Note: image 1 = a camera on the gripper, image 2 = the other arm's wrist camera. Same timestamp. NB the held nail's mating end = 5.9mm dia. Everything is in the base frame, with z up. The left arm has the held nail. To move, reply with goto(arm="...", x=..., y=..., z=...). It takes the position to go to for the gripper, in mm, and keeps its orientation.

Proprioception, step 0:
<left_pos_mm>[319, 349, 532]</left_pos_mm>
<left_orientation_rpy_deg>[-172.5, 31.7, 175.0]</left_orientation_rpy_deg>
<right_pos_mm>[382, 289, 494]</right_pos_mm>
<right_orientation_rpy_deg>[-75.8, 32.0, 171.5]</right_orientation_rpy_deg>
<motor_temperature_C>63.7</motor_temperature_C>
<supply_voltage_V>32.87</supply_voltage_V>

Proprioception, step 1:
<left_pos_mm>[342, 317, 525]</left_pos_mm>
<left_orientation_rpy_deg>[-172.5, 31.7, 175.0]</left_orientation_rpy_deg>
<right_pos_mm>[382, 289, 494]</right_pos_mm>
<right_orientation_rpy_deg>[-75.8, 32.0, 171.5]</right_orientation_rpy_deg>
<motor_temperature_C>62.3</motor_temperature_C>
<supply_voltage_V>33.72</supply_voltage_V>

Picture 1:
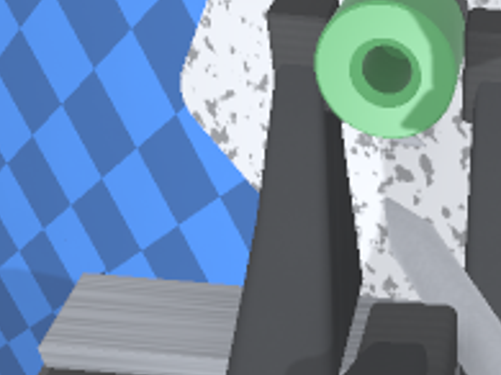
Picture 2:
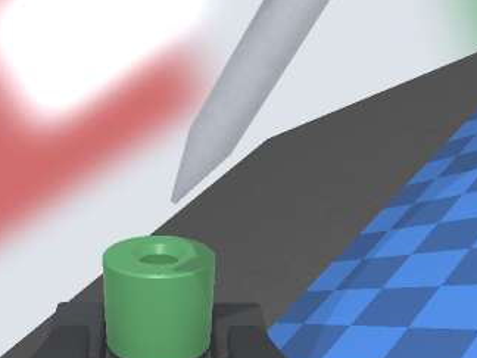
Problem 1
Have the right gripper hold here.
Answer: goto(arm="right", x=382, y=289, z=494)
